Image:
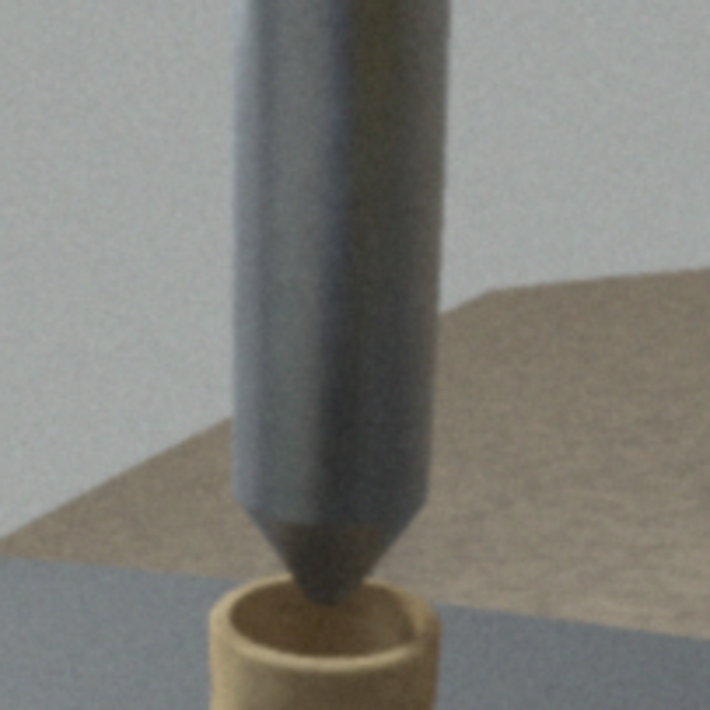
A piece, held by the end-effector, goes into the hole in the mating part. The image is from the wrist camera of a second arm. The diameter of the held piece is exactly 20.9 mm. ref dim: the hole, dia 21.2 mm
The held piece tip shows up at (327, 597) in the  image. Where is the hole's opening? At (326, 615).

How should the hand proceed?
Shift the piece 4.6 mm toward the viewer. Then slide it straight in.
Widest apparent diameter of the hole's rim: 196 px
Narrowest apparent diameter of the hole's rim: 81 px
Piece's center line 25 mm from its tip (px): (333, 377)
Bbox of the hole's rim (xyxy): [228, 577, 424, 659]
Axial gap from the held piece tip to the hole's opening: 0.2 mm
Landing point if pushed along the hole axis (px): (327, 598)
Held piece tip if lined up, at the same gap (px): (326, 614)
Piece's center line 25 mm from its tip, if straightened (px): (334, 377)
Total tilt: 1°
